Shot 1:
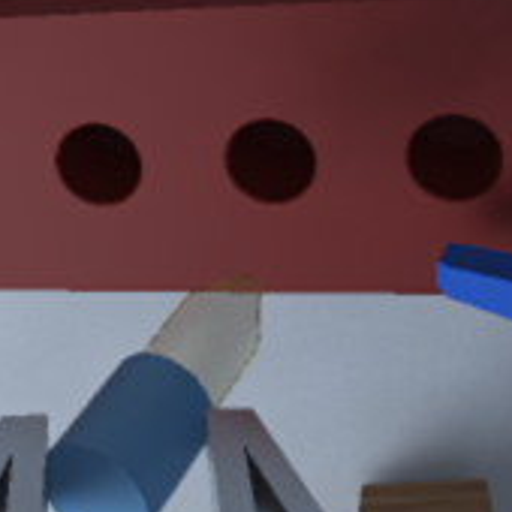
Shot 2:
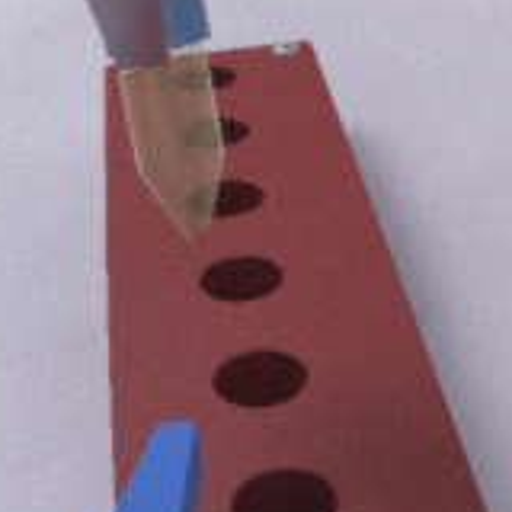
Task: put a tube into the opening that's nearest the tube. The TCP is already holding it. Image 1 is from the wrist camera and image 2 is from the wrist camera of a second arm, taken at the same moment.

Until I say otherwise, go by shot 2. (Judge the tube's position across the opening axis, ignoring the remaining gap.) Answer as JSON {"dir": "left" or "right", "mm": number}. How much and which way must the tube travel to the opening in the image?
{"dir": "right", "mm": 5.6}
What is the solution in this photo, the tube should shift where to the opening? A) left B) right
B
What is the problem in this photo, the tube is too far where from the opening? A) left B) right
A
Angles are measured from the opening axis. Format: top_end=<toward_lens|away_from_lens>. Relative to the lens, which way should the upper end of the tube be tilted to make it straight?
top_end=toward_lens
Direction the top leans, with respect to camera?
Away from the camera.
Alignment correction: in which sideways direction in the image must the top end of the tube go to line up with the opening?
Right
